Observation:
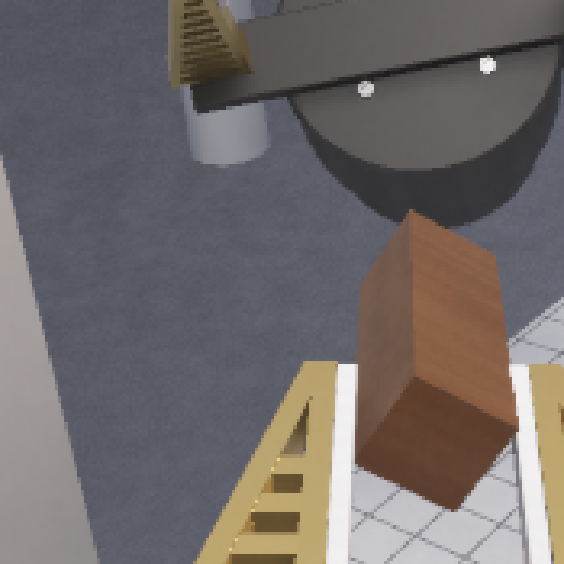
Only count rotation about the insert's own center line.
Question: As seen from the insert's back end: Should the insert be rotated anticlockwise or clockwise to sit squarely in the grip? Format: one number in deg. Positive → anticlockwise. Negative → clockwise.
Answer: 30

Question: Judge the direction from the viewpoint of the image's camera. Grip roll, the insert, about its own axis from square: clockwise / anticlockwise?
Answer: Clockwise
